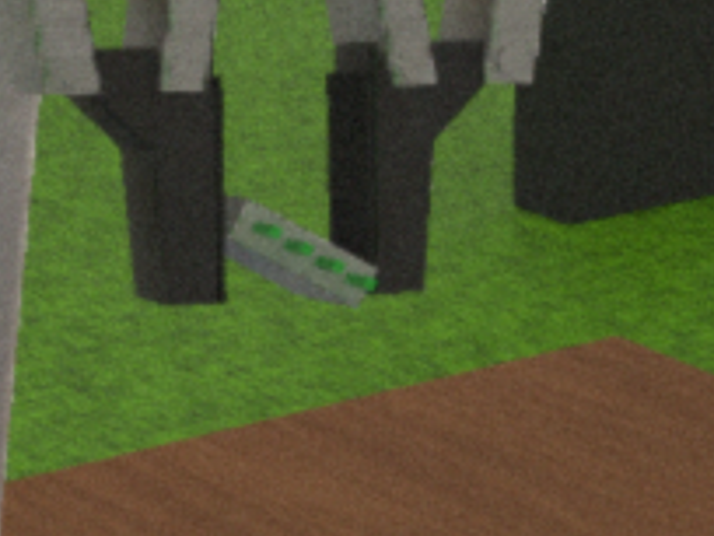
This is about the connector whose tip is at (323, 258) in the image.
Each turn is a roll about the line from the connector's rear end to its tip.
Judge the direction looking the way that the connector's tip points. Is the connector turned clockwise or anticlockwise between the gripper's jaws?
anticlockwise
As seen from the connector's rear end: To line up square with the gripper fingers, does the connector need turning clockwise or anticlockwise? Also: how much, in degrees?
clockwise, 29.8°
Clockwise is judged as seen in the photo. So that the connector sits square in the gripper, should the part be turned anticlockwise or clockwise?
anticlockwise
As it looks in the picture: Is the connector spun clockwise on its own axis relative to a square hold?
yes
